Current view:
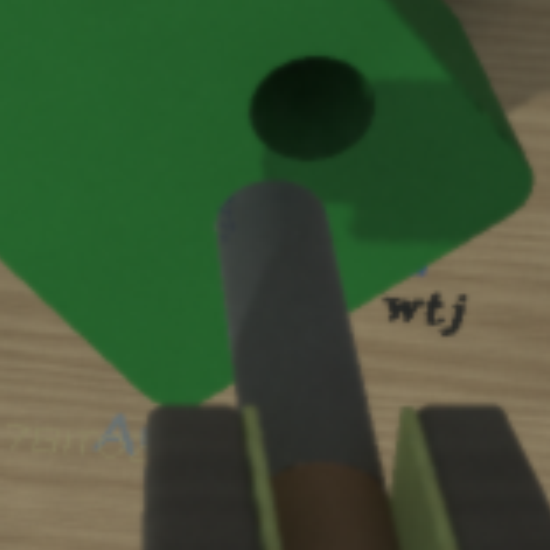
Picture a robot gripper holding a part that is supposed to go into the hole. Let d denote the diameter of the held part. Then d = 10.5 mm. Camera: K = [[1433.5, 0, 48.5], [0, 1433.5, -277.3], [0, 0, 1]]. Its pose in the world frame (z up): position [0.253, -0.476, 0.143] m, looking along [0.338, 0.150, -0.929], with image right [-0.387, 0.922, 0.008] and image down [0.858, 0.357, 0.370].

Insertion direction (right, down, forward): [-0.01, -0.37, 0.93]

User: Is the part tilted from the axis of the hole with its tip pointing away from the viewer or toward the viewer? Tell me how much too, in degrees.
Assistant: Toward, 1°

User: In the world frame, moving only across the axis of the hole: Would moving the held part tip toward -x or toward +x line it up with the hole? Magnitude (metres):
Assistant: -x, 0.007 m

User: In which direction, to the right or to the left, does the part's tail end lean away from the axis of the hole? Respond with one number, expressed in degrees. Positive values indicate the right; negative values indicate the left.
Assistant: -2

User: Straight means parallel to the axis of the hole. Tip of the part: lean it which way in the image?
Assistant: Left
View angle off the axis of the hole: 38°

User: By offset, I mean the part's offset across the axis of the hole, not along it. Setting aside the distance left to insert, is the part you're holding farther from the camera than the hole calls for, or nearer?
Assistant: Farther

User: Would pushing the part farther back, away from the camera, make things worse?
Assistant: Yes
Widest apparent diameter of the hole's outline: 127 px
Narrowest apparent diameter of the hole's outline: 103 px
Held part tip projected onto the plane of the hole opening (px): (257, 159)

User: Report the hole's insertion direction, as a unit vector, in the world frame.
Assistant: [0.00, 0.00, -1.00]
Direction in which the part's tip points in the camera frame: [0.02, -0.40, 0.92]
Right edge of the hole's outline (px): (374, 95)
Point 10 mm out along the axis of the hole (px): (331, 176)
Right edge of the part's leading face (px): (323, 210)
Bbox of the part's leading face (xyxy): [217, 178, 324, 261]

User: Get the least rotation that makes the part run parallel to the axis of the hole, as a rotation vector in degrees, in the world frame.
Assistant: [-1, -2, 0]
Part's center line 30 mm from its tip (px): (319, 506)
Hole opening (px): (312, 109)
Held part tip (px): (271, 220)

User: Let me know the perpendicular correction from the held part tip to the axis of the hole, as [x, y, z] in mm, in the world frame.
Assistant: [-7.5, 2.4, 0.0]
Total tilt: 2°
